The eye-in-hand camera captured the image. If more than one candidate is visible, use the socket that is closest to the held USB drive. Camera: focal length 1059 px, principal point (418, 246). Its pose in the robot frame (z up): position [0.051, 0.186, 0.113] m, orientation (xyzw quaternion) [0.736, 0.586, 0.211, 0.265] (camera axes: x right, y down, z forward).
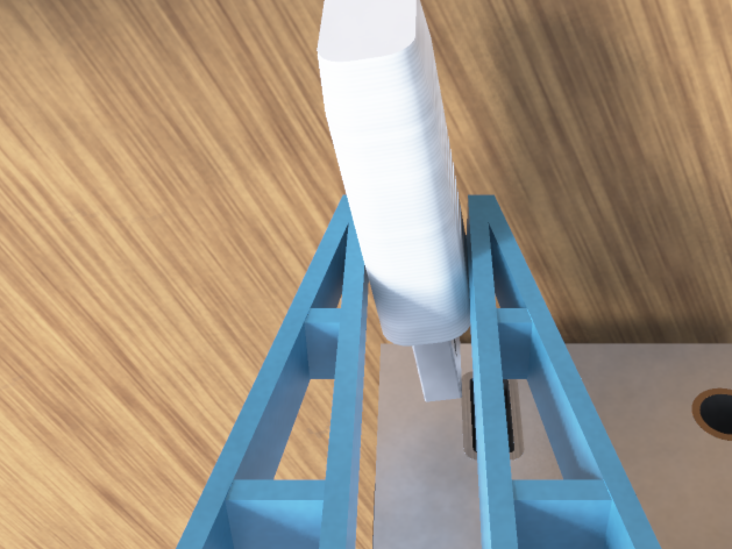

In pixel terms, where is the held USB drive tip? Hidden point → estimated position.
(442, 364)

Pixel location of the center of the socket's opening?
(491, 414)

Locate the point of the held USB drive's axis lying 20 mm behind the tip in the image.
(416, 240)

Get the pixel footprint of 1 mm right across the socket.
7.8

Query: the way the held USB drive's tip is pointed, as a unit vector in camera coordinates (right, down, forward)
[0.16, 0.76, 0.63]

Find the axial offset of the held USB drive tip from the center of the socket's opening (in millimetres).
9.7

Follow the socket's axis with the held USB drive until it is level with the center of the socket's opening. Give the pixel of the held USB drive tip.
(441, 417)

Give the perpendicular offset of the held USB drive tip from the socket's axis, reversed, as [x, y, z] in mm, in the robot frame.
[1.4, 6.2, -0.6]

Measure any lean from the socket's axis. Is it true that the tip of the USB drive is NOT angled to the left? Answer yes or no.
yes

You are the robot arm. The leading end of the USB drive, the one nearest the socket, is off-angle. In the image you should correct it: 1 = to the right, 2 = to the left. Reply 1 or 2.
2

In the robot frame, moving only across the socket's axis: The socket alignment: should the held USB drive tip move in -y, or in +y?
+y

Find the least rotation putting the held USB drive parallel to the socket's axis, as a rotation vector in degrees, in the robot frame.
[0, 0, -9]

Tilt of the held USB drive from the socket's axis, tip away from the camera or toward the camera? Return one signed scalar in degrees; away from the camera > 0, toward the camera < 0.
1

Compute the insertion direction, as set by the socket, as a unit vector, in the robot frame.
[0.97, -0.22, 0.00]

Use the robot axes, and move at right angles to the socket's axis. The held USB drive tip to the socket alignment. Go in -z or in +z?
-z

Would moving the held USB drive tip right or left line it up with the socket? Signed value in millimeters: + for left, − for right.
-6.3

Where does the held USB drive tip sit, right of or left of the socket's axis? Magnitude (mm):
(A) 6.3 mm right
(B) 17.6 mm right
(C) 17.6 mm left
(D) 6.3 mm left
D

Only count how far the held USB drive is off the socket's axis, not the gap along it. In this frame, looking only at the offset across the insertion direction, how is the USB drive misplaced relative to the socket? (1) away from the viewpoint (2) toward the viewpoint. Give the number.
2

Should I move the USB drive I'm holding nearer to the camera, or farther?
I should move it farther.

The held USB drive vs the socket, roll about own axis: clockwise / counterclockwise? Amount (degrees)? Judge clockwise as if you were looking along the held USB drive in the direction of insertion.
0°
